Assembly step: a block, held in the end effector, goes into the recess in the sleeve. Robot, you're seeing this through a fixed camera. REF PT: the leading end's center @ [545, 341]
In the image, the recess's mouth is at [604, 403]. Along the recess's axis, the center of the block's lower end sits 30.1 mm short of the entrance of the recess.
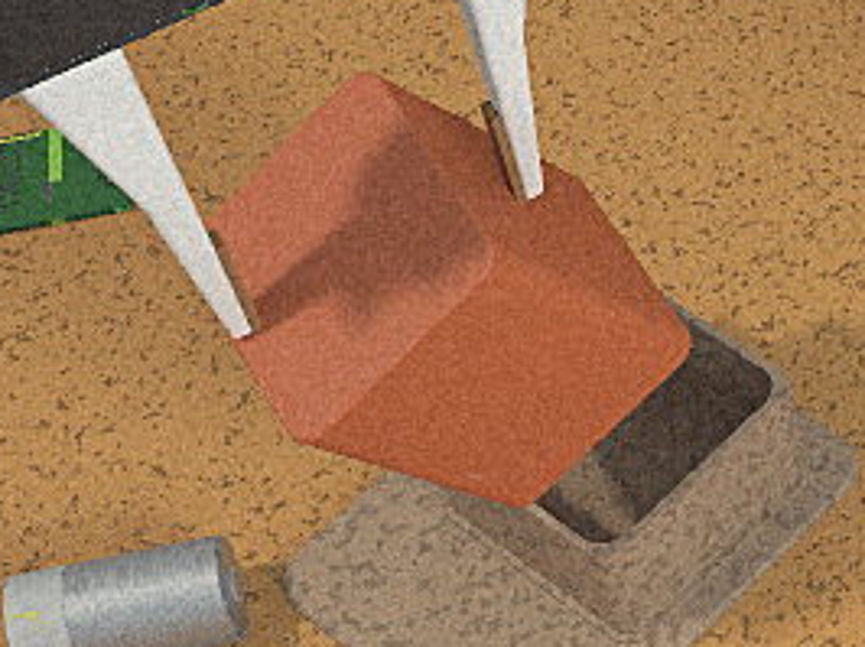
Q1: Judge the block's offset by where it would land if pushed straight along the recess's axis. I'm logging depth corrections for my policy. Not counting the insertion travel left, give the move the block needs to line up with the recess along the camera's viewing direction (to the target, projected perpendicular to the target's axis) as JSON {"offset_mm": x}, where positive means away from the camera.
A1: {"offset_mm": 1.9}

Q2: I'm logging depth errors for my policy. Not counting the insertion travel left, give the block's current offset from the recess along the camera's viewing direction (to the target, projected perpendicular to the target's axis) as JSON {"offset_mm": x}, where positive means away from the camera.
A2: {"offset_mm": -1.9}

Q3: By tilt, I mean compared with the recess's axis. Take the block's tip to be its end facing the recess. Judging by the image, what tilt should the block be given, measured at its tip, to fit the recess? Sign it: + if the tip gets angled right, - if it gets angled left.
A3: -27°

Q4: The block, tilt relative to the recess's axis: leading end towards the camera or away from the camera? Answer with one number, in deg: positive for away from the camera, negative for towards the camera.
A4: 15

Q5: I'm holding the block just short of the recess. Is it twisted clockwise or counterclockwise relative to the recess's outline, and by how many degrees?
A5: Clockwise, 19 degrees.

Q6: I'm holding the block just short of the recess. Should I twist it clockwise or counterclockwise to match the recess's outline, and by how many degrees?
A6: Counterclockwise, 19 degrees.

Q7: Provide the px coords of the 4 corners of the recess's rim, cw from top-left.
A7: [423, 422], [603, 263], [785, 383], [604, 554]

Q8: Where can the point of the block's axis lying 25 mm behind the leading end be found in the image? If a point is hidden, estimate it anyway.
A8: [481, 314]

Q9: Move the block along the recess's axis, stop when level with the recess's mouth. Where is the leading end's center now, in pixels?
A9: [571, 419]

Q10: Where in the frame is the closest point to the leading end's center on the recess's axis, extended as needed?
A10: [580, 324]

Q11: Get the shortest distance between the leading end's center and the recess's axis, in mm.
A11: 8.7
